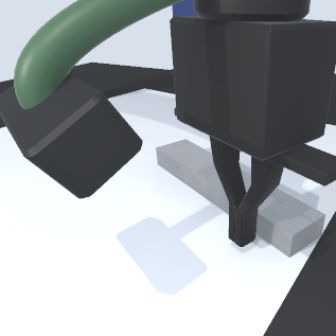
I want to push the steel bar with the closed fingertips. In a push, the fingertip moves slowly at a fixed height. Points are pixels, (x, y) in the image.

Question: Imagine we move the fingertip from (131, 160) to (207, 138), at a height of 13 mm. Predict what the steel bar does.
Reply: It slides, and turns clockwise by about 30° (seen from above).

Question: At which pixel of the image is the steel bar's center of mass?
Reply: (225, 184)

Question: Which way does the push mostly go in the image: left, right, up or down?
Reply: right
